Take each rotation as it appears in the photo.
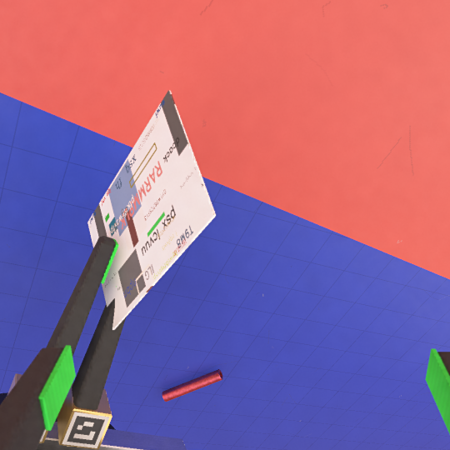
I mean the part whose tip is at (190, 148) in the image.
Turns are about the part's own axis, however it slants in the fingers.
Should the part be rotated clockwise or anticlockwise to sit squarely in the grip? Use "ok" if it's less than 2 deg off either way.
Clockwise
